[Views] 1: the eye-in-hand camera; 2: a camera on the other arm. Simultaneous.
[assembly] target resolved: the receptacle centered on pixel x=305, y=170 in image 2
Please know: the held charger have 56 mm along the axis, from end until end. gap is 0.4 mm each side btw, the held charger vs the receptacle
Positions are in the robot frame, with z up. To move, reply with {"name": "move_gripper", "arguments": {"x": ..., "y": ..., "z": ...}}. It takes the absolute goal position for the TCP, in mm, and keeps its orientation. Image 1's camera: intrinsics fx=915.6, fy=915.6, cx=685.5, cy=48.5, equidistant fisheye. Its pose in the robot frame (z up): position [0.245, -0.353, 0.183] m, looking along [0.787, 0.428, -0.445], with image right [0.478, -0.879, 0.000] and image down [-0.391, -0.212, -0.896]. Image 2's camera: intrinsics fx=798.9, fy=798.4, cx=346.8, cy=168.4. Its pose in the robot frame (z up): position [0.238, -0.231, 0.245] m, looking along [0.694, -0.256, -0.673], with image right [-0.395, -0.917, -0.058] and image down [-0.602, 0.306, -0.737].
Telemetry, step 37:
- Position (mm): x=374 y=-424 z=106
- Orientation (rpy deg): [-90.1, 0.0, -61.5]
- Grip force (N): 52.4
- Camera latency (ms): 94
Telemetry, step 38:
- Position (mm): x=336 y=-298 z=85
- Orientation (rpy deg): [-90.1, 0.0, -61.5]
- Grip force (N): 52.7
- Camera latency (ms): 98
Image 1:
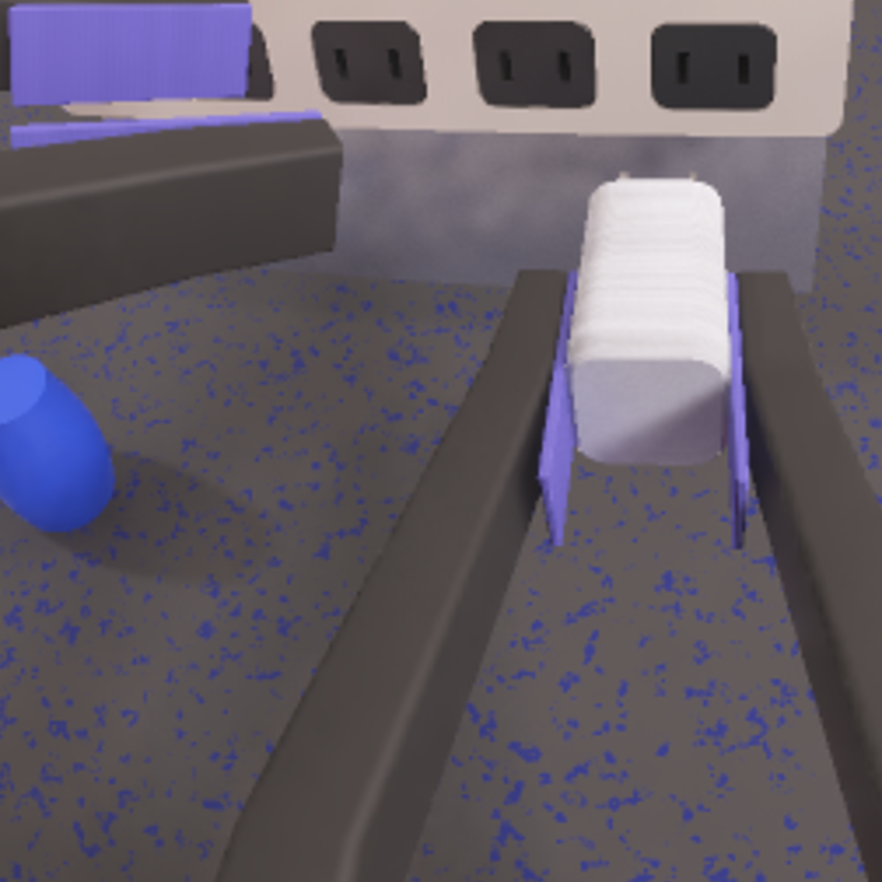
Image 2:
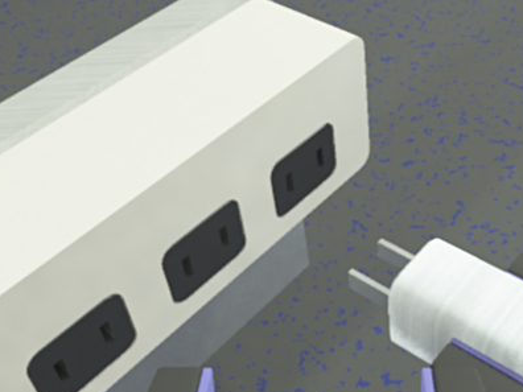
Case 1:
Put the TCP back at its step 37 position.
{"name": "move_gripper", "arguments": {"x": 374, "y": -424, "z": 106}}
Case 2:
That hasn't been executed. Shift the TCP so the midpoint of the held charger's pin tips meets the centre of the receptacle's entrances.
{"name": "move_gripper", "arguments": {"x": 366, "y": -294, "z": 95}}
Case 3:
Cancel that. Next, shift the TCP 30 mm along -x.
{"name": "move_gripper", "arguments": {"x": 306, "y": -298, "z": 85}}
